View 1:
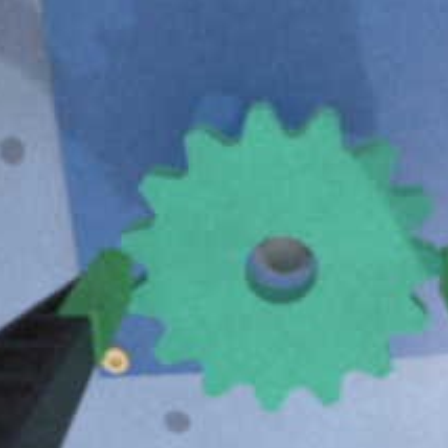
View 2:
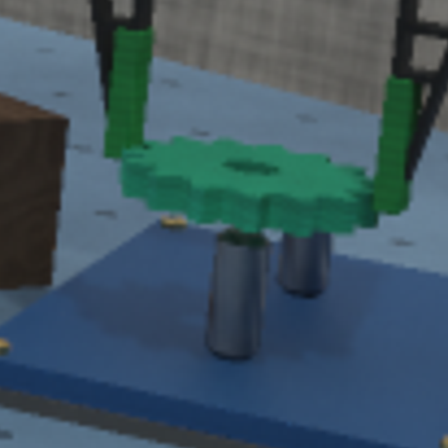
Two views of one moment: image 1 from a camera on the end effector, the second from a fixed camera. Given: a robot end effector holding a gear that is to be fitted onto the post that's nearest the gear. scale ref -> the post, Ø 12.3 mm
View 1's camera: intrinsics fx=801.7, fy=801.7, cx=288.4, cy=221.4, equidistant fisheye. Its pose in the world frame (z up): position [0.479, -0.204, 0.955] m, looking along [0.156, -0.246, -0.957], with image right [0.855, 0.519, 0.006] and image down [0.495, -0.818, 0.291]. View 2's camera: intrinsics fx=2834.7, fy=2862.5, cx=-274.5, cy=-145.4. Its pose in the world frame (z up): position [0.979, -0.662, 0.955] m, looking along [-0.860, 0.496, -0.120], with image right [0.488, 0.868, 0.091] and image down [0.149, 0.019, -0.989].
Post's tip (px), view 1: (284, 253)
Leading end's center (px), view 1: (281, 255)
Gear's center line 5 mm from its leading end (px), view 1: (281, 265)
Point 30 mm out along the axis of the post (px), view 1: (284, 315)
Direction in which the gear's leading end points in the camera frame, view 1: [-0.01, -0.29, 0.96]
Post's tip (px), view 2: (244, 231)
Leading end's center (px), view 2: (248, 202)
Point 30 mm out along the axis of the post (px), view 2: (260, 98)
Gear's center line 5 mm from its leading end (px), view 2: (250, 180)
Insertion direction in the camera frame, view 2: [-0.09, 0.99, 0.12]
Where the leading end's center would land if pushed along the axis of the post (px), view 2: (244, 229)
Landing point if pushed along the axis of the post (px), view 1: (281, 245)
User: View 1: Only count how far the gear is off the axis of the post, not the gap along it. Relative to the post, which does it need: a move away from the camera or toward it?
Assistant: away
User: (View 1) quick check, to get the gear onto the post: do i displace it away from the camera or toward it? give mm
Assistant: away from the camera, 1.6 mm
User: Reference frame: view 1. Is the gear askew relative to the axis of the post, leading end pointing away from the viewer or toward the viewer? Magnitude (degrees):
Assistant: 0°
